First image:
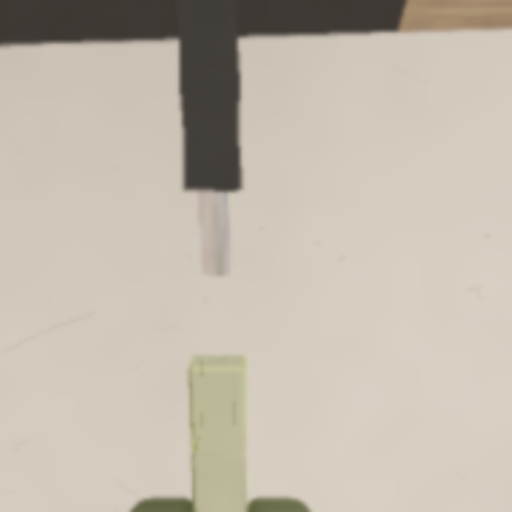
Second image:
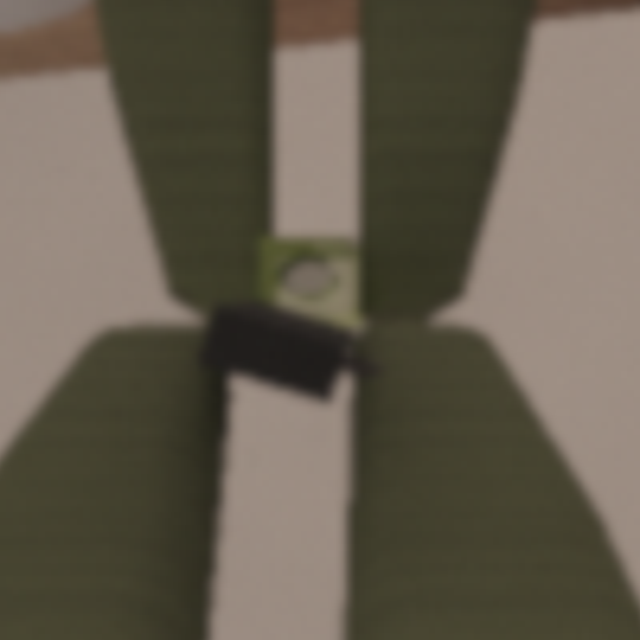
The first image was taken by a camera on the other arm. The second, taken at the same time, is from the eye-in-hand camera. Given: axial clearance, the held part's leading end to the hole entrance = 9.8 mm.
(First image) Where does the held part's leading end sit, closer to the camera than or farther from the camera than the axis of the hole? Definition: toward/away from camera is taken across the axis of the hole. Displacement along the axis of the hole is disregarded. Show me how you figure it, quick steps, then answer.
Leading end at (215, 274), hole at (217, 360)
Gap along the axis ≈ 9.8 mm
Pushed straight in, it lands at (217, 349)
Its miss has a component of 10.9 px farther from the camera
Scale that way ≈ 2.41 px/mm
Offset = 10.9 / 2.41 = 4.5 mm
Final answer: Farther
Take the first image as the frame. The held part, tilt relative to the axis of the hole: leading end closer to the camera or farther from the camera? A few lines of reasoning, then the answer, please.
If it were straight, the held part would be seen about 76° from end-on
It's seen about 79° from end-on
Its back end leans 79 - 76 = 3° farther from the camera, so its leading end points closer to the camera
Final answer: Closer
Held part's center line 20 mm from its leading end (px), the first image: (210, 104)
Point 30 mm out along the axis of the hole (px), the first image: (212, 107)
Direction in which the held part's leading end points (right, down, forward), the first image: [0.01, 0.91, 0.41]
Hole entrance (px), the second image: (306, 275)
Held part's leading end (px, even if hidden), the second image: (304, 333)
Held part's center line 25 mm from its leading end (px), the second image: (294, 339)
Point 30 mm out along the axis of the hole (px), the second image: (288, 252)
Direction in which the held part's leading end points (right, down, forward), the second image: [0.00, -0.03, 1.00]
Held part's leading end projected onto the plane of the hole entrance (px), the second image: (309, 337)
